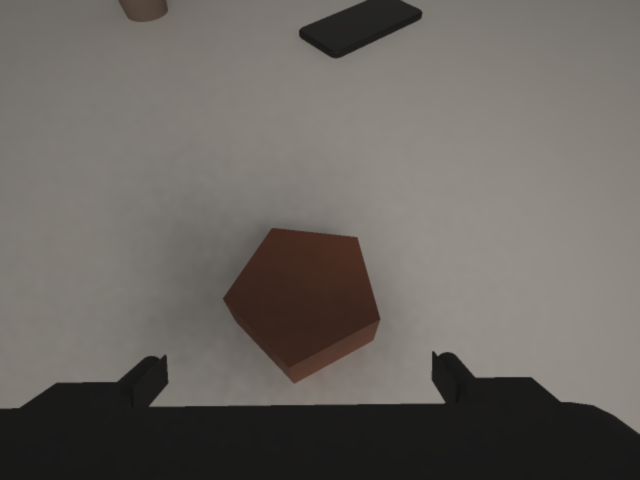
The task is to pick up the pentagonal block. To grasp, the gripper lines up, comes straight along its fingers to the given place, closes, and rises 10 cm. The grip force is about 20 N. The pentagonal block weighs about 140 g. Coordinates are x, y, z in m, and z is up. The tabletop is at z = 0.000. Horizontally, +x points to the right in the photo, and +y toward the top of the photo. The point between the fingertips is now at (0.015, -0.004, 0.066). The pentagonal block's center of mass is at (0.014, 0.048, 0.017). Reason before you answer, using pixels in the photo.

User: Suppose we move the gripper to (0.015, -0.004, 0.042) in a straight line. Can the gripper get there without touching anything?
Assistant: Path of the gripper's tip: (299, 367) to (302, 381)
Height above the table: 0.066 m to 0.042 m
Nothing is in the way.
Answer: Yes
